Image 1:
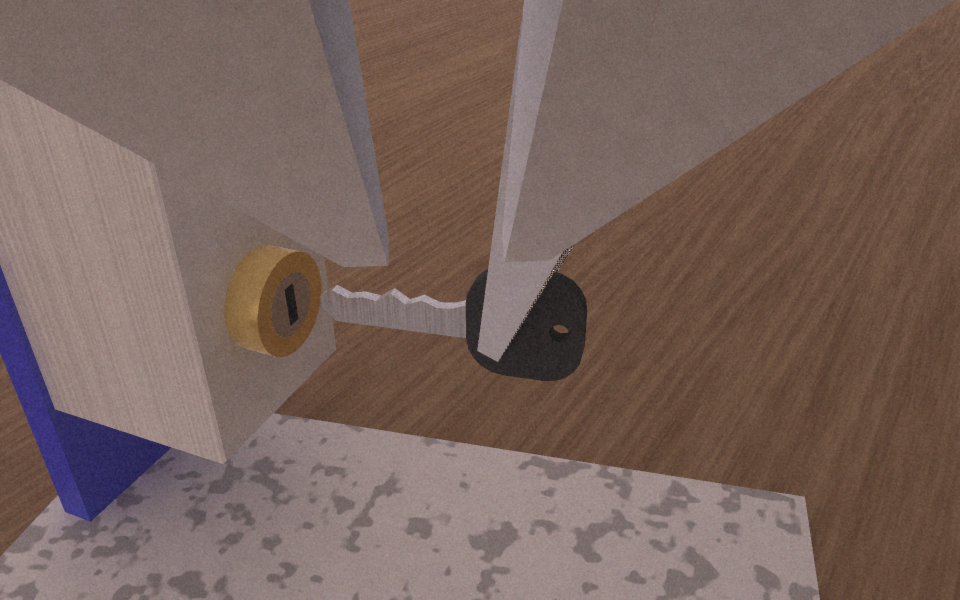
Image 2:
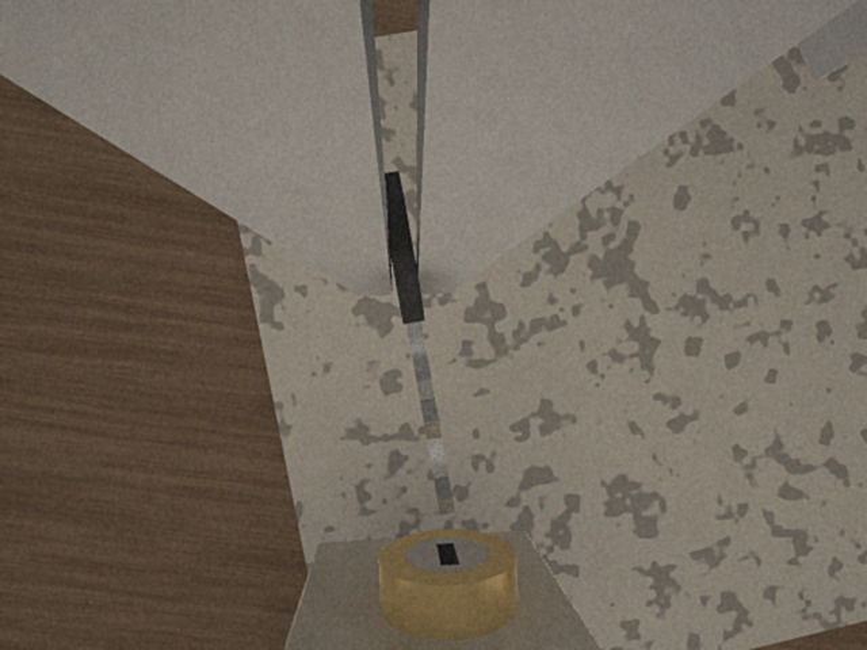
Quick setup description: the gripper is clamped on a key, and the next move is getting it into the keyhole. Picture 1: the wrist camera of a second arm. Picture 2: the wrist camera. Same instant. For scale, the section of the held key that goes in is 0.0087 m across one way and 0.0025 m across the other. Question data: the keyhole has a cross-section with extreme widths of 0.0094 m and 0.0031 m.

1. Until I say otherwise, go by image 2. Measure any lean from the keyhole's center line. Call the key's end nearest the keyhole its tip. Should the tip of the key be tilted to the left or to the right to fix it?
The tip should be tilted to the left.
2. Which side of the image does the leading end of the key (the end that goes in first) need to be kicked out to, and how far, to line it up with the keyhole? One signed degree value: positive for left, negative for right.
8.0°
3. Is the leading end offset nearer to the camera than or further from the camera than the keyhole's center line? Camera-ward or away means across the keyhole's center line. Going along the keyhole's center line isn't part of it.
nearer
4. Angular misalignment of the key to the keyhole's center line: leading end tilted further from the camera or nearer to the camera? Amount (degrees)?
further, 1.2 deg
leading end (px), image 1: (323, 298)
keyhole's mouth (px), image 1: (291, 304)
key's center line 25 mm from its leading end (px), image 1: (435, 313)
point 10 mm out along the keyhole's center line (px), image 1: (330, 313)
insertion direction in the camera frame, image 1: [-0.92, -0.20, 0.33]
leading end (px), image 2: (447, 511)
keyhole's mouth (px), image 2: (447, 554)
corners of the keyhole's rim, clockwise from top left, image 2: (436, 544), (453, 543), (459, 564), (440, 566)
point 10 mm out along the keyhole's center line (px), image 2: (445, 496)
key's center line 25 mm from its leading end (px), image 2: (420, 364)
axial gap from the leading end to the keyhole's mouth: 8.5 mm
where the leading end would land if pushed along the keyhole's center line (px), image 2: (448, 562)
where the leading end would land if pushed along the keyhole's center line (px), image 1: (289, 291)
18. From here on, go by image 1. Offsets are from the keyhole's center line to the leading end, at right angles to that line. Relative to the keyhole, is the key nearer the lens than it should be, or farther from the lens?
Nearer
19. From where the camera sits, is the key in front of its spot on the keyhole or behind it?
in front
